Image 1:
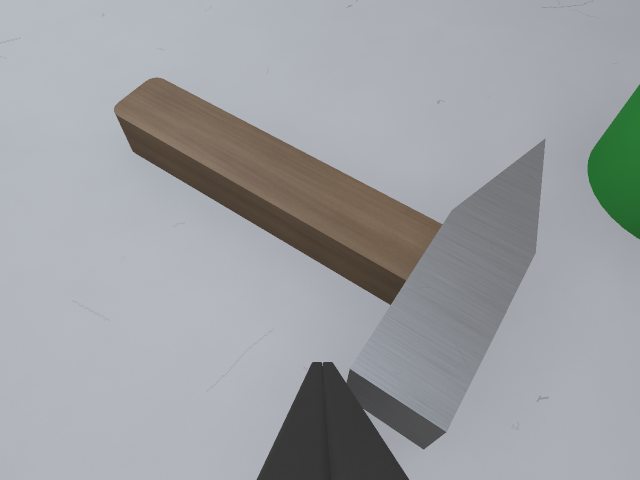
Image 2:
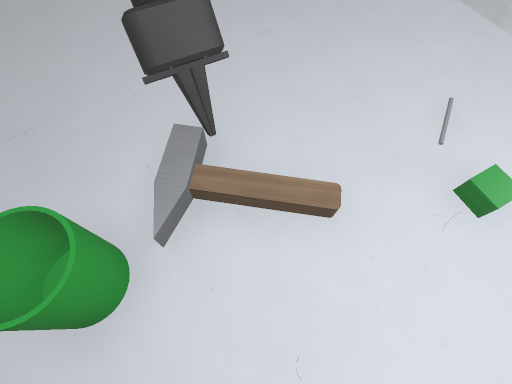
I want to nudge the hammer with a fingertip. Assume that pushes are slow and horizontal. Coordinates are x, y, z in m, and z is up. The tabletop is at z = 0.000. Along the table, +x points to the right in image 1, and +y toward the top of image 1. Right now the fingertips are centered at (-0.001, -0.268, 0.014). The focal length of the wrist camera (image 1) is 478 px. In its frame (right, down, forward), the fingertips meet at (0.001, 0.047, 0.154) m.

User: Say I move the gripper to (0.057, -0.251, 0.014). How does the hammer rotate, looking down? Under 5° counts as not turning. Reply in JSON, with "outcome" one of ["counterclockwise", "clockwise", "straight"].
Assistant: {"outcome": "counterclockwise"}

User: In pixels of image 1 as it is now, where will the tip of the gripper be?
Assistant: (489, 337)

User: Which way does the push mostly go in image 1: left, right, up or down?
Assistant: right

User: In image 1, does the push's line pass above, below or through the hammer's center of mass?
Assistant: Below it
